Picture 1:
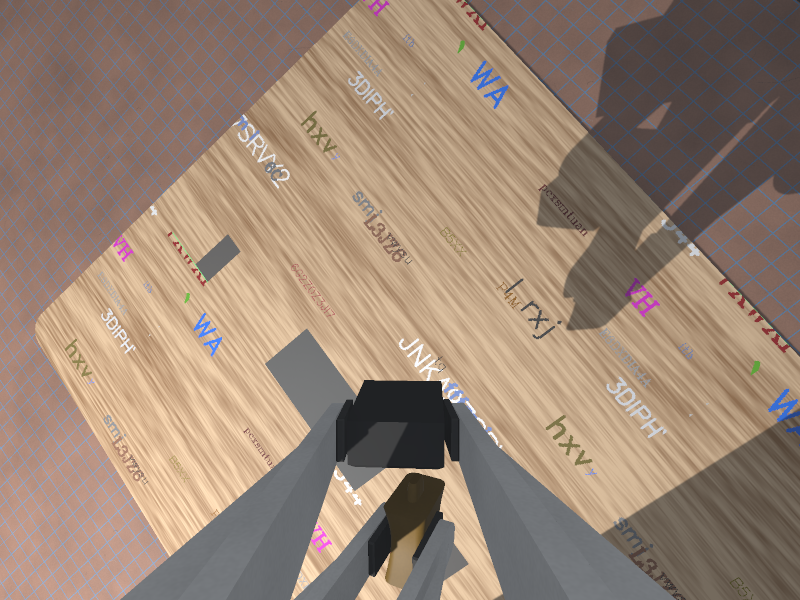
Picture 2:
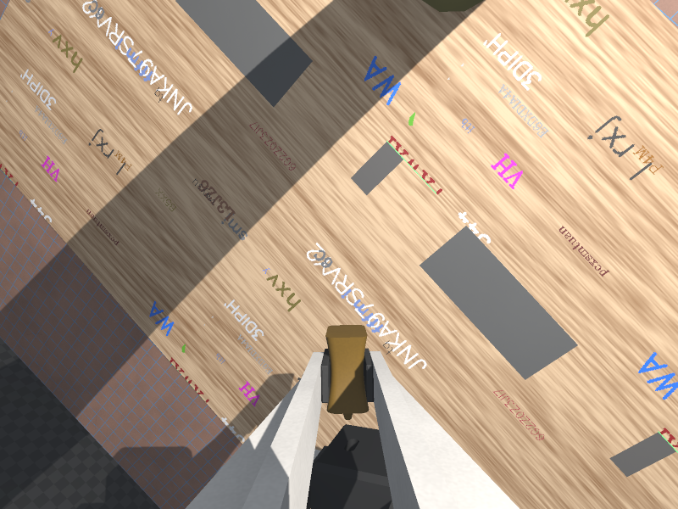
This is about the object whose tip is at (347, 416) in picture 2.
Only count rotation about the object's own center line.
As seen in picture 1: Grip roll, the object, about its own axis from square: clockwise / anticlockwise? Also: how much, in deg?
0.0°
